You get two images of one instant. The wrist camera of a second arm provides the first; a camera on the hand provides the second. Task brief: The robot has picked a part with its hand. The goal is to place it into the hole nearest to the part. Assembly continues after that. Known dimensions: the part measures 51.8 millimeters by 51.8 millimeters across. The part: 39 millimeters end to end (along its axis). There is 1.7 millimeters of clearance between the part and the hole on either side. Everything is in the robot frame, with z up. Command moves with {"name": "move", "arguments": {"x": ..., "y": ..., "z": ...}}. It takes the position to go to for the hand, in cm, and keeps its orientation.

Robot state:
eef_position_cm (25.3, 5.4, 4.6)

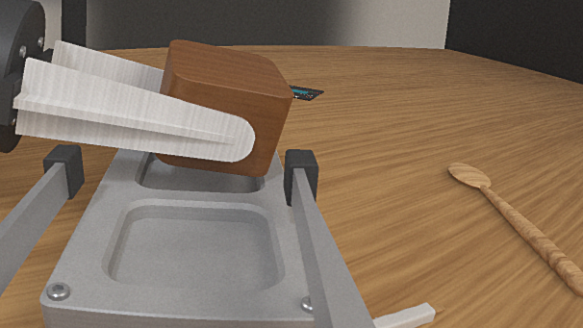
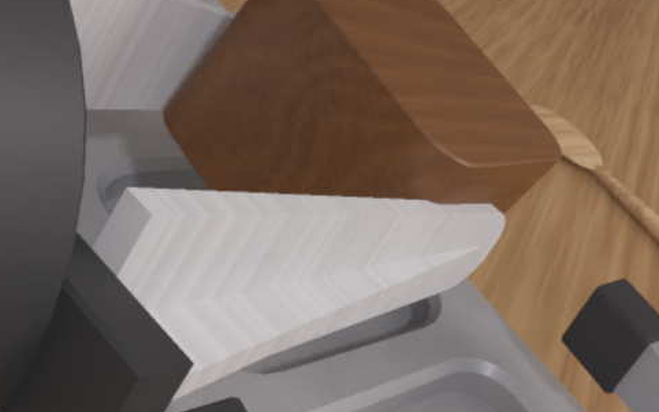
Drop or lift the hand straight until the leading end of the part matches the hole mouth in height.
{"name": "move", "arguments": {"x": 25.3, "y": 5.4, "z": 3.4}}
